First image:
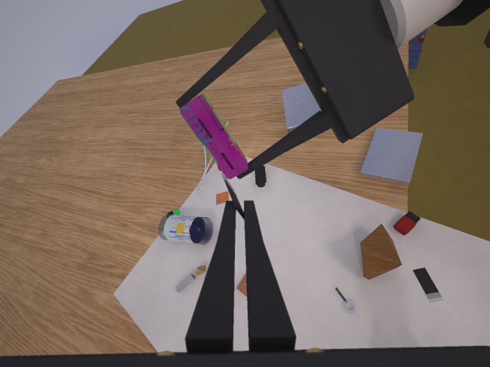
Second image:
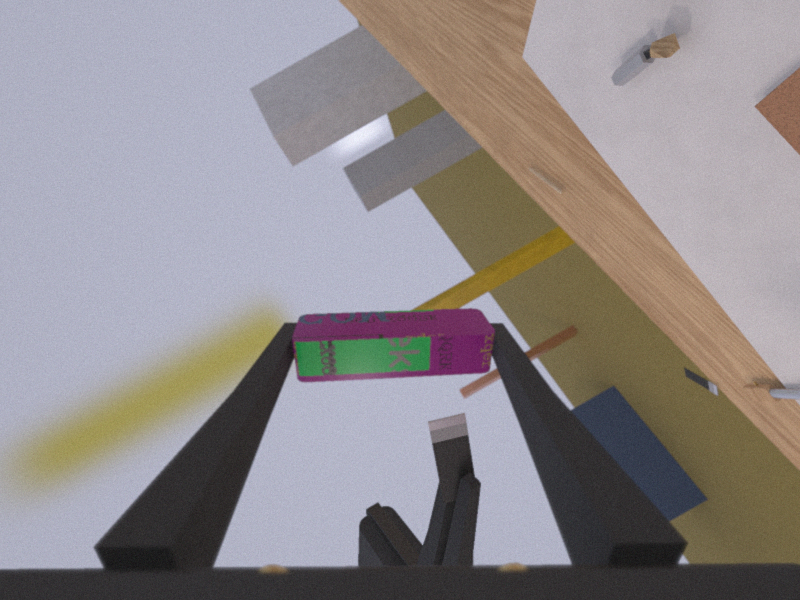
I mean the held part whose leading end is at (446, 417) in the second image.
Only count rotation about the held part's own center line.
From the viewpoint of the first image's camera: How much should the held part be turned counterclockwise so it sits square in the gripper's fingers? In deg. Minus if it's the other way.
-28.6

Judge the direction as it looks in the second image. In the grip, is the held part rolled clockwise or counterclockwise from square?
Clockwise
